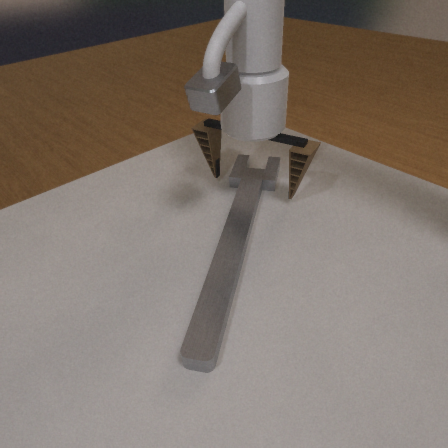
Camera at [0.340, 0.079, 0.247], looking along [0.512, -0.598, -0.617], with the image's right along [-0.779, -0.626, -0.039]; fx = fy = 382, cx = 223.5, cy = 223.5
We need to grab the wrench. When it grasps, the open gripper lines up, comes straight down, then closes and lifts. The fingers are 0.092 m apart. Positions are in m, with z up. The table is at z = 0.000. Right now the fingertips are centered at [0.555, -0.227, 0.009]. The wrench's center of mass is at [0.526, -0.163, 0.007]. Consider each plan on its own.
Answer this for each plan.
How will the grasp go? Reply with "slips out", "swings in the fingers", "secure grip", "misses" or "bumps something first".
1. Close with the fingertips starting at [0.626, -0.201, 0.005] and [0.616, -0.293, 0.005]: misses
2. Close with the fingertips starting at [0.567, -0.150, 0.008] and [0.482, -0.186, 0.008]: secure grip
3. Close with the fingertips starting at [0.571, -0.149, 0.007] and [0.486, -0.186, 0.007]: secure grip
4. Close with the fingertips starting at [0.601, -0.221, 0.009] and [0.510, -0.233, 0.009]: swings in the fingers
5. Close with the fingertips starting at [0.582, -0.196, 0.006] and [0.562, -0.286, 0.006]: bumps something first
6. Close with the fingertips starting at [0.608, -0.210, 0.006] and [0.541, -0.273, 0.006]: swings in the fingers
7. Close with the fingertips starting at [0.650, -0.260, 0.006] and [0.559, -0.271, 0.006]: bumps something first
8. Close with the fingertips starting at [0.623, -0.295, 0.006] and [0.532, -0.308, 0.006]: misses
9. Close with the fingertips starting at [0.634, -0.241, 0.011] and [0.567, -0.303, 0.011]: swings in the fingers
